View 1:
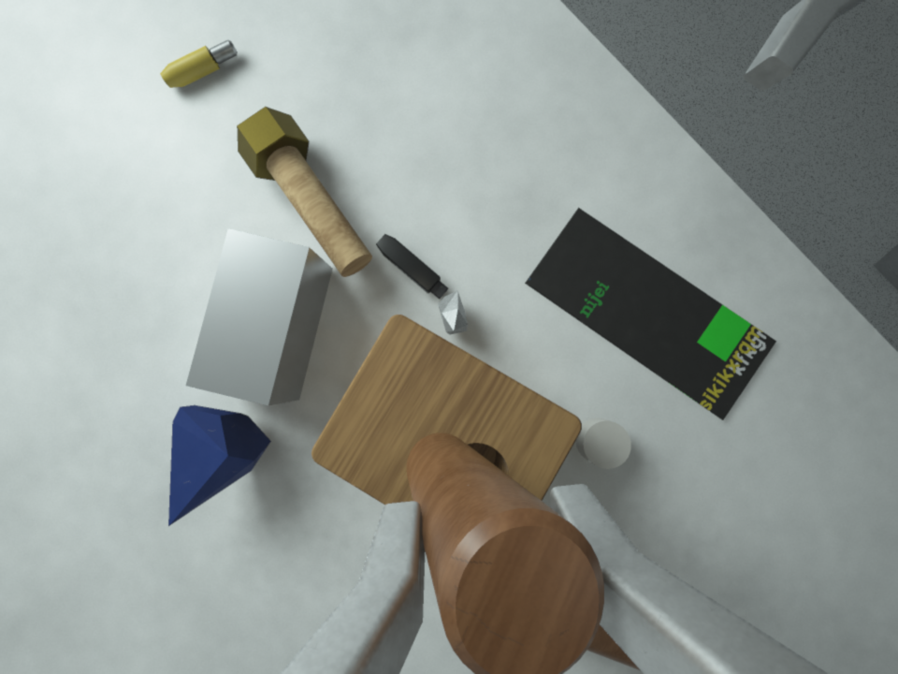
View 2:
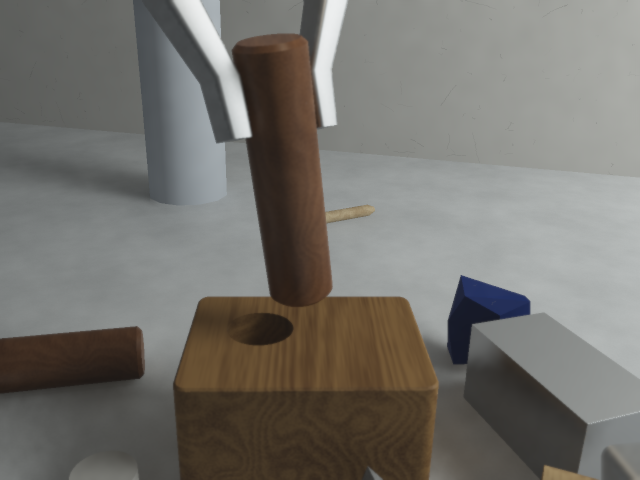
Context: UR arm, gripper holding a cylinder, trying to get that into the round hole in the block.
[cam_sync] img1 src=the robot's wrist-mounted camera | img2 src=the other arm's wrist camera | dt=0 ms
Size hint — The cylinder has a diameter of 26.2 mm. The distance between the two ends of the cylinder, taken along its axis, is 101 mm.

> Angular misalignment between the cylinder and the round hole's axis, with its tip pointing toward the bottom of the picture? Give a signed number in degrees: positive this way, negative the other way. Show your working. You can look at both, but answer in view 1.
Tip at x=439, y=466
50 mm back along its center line: x=463, y=503
If it were straight, that would be at x=435, y=508
The difference has a component of 4.4 px toward the top of the picture
At about 3.78 px/mm, that's 4.4 / 3.78 = 1.2 mm
Its tail end leans asin(1.2 / 50) = 1° that way, so its tip points toward the bottom of the picture
=> 1

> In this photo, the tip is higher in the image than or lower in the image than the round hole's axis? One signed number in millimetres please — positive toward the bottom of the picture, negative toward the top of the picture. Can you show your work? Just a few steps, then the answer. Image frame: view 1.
Tip at x=439, y=466, round hole at x=476, y=475
Gap along the axis ≈ 16.1 mm
Pushed straight in, it lands at x=440, y=457
Its miss has a component of 17.9 px toward the top of the picture
Scale that way ≈ 2.37 px/mm
Offset = 17.9 / 2.37 = 7.6 mm
=> -7.6

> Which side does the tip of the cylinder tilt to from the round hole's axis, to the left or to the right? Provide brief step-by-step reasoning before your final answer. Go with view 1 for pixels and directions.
Tip at x=439, y=466
50 mm back along its center line: x=463, y=503
If it were straight, that would be at x=435, y=508
The difference has a component of 27.9 px to the right
At about 3.69 px/mm, that's 27.9 / 3.69 = 7.6 mm
Its tail end leans asin(7.6 / 50) = 9° that way, so its tip points to the left
=> left
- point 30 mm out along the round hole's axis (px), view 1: x=482, y=496
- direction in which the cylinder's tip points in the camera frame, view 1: [-0.13, 0.09, 0.99]
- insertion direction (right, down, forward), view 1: [0.02, 0.07, 1.00]
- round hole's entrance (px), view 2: x=260, y=328
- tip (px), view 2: x=301, y=292
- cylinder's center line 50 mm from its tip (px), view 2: x=287, y=179
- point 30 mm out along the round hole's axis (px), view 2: x=259, y=262
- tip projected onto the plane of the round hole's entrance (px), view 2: x=301, y=326
